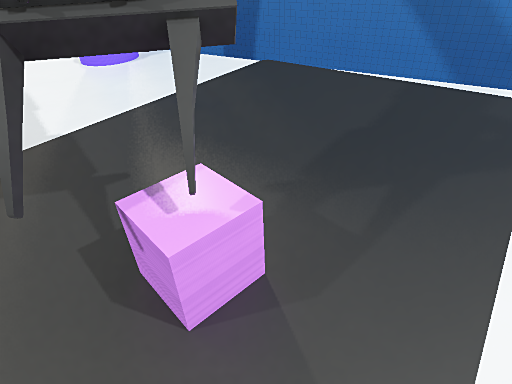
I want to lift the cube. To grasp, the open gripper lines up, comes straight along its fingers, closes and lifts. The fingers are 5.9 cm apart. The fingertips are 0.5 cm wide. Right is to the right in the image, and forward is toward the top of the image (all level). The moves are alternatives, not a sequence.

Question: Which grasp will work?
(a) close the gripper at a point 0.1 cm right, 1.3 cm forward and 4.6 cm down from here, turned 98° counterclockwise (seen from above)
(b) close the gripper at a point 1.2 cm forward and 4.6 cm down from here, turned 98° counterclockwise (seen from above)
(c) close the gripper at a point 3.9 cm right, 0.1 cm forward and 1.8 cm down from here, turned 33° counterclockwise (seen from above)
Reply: (c)

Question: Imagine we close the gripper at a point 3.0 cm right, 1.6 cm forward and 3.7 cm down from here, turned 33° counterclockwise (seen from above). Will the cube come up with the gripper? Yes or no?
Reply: Yes

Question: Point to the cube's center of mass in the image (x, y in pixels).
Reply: (195, 240)

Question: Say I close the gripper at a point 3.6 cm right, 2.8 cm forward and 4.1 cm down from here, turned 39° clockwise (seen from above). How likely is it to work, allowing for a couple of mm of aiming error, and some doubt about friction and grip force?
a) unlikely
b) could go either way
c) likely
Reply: a

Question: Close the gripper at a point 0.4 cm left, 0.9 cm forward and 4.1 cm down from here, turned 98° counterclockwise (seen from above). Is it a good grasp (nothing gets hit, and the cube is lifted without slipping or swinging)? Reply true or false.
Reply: false

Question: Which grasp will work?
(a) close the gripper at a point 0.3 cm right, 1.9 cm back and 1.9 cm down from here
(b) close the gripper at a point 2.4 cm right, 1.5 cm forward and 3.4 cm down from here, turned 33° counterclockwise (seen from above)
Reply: (b)

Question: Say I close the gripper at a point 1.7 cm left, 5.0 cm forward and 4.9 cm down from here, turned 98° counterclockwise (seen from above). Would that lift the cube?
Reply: No.

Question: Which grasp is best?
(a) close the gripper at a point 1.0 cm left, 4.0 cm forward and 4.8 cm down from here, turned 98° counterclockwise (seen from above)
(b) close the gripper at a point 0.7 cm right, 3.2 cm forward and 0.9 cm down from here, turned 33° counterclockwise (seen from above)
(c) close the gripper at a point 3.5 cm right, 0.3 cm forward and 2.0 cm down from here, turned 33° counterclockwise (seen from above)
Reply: (c)

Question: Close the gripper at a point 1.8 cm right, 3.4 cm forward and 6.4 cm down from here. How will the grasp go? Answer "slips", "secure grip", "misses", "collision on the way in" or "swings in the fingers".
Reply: collision on the way in
